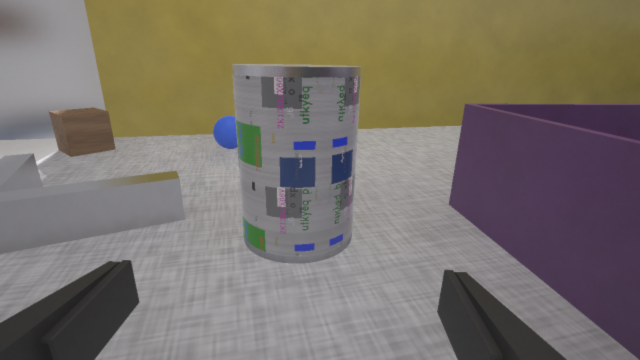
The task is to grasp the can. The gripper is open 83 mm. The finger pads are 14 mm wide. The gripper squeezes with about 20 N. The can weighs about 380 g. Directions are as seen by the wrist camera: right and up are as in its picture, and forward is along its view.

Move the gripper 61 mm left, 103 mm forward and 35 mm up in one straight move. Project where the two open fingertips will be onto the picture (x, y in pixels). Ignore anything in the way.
(128, 168) and (270, 171)

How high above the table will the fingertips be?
52 mm

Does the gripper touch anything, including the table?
Yes

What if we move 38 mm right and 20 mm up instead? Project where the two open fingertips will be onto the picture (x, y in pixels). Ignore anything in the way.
(272, 208) and (578, 216)

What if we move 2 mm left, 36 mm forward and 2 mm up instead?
(182, 246) and (400, 253)
